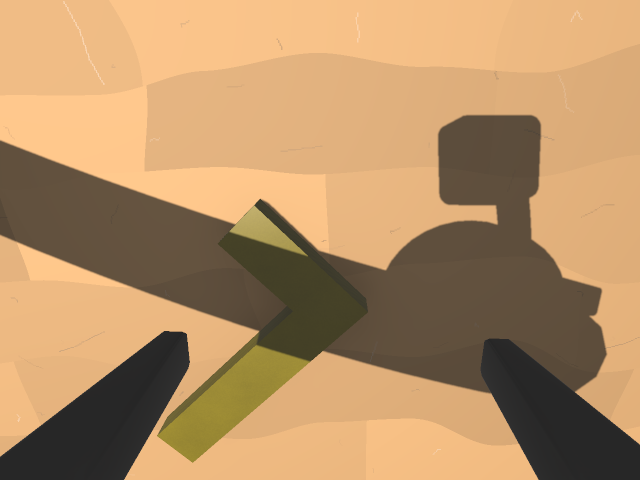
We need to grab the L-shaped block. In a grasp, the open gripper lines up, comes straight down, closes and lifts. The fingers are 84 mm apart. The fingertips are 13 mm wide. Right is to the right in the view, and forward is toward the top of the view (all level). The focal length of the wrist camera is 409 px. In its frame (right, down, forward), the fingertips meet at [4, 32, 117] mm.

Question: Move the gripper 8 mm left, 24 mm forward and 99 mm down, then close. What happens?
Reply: A finger catches its edge, and pushes it aside.
